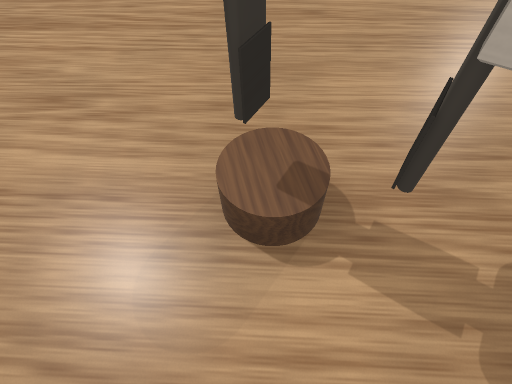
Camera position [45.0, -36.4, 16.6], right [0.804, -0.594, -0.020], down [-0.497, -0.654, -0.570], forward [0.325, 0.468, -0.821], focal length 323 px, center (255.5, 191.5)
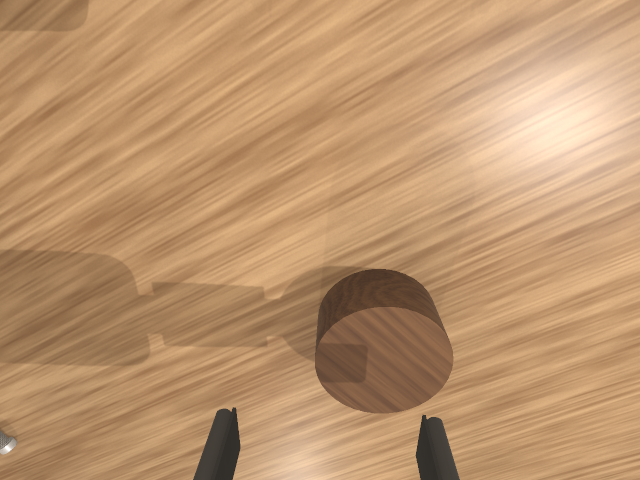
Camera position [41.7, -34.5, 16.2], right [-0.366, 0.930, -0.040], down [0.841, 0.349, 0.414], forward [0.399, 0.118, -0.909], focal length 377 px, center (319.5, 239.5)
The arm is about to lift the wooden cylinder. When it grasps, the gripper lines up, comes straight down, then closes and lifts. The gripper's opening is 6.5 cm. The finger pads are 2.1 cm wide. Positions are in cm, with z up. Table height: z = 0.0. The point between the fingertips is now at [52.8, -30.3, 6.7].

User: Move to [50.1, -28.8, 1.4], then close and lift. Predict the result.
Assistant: It's held firmly, and lifts cleanly.

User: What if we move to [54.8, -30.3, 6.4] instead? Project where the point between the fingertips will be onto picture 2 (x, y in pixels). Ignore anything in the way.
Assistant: [308, 457]

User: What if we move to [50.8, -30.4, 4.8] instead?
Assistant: [345, 354]

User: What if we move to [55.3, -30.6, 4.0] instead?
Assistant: [302, 411]

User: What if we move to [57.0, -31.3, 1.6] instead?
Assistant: [281, 392]

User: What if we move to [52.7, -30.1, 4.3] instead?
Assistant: [334, 380]
